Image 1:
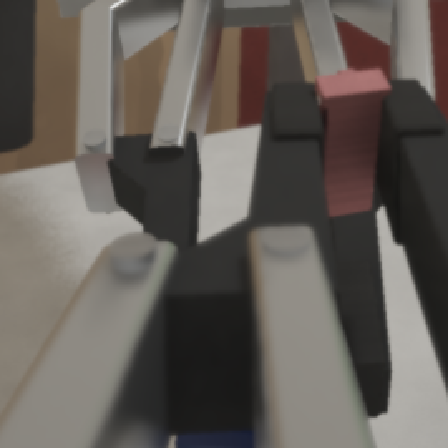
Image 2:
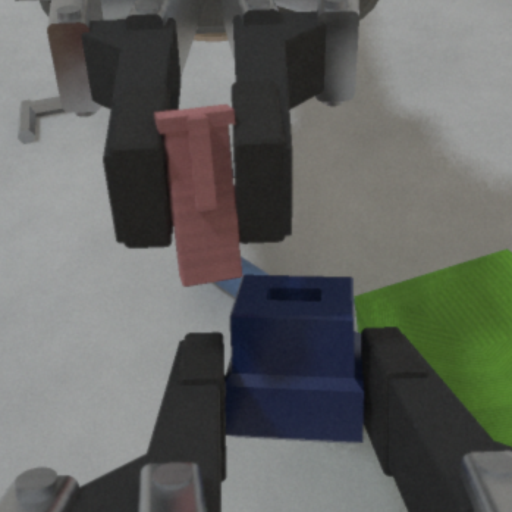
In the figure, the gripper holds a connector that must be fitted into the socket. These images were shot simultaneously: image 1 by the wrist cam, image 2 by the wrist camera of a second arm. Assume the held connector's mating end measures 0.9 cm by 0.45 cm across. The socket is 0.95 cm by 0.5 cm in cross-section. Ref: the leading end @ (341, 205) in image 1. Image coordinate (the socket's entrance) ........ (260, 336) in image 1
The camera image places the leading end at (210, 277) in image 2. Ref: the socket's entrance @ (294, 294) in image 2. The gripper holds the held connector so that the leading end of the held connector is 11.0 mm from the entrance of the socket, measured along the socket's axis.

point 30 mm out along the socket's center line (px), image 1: (255, 189)
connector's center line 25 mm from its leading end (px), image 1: (352, 83)
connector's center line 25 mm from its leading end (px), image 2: (193, 113)
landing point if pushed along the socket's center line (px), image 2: (214, 342)
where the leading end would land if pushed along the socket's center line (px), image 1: (340, 252)

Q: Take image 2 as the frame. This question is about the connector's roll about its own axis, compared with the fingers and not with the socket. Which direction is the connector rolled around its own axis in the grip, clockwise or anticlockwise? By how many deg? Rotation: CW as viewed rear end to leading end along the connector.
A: anticlockwise, 12 degrees

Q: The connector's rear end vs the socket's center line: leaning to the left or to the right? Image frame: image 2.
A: left

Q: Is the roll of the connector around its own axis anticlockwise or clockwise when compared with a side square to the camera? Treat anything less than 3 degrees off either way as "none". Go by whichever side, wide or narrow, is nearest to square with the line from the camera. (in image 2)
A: anticlockwise

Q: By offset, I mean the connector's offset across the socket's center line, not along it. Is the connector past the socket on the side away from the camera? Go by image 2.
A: No

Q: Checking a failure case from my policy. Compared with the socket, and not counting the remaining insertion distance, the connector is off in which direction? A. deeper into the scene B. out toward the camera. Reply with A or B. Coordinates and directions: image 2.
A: B

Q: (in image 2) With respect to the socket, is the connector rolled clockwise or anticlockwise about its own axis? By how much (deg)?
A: anticlockwise, 21 degrees

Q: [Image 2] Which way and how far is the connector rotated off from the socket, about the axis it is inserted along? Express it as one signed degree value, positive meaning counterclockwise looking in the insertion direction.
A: +21°
